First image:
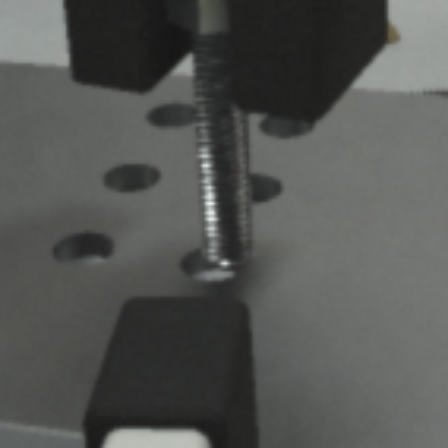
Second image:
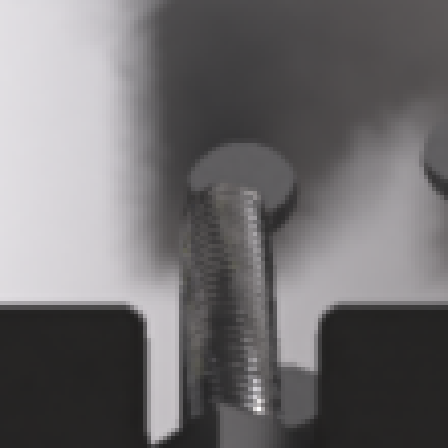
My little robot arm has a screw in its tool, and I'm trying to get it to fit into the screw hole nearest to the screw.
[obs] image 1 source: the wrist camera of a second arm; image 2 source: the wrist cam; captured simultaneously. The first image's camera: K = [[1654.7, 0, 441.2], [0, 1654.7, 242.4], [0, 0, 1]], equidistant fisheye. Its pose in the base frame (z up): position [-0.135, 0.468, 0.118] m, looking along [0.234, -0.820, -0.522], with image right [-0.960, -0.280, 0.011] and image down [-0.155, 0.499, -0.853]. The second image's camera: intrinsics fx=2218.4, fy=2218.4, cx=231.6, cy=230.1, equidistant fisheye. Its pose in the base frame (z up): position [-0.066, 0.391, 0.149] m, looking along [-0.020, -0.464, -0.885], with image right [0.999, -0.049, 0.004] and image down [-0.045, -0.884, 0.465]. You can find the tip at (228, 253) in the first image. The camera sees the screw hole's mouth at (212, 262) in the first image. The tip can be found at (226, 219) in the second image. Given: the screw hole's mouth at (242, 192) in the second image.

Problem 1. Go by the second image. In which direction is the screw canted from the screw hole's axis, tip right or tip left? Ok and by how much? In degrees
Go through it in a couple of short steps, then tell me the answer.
Tip at (226, 219)
20 mm back along its center line: (229, 393)
If it were straight, that would be at (226, 379)
The difference has a component of 3.1 px right
At about 17.31 px/mm, that's 3.1 / 17.31 = 0.2 mm
Its tail end leans asin(0.2 / 20) = 1° that way, so its tip points left
So: Left, 1°
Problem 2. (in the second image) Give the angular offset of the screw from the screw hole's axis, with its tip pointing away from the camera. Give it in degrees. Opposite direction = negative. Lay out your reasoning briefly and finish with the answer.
Tip at (226, 219)
20 mm back along its center line: (229, 393)
If it were straight, that would be at (226, 379)
The difference has a component of 14.3 px away from the camera
At about 14.71 px/mm, that's 14.3 / 14.71 = 1.0 mm
Its tail end leans asin(1.0 / 20) = 3° that way, so its tip points toward the camera
So: -3
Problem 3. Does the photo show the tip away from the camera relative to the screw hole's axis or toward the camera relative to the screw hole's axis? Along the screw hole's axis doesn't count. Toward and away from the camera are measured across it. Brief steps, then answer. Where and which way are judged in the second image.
The second image: tip at (226, 219), screw hole at (242, 192)
The first image: tip at (228, 253), screw hole at (212, 262)
Let g be the gap along the axis, d the offset away from the second image's camera, and s the offset to the right in the second image
s ≈ -1.1 mm
In the second image it looks 1.8 mm out along the axis: 0.45 g + 0.89 d + 0.01 s = 1.8
In the first image it looks 0.8 mm out along the axis: 0.85 g + 0.47 d + 0.24 s = 0.8
Solving: g = 0.2 mm, d = 1.9 mm
So: Away
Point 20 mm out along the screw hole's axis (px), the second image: (245, 349)
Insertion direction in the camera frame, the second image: [0.00, -0.46, 0.89]
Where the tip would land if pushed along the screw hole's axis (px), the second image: (226, 217)
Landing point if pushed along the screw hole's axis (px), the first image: (228, 255)
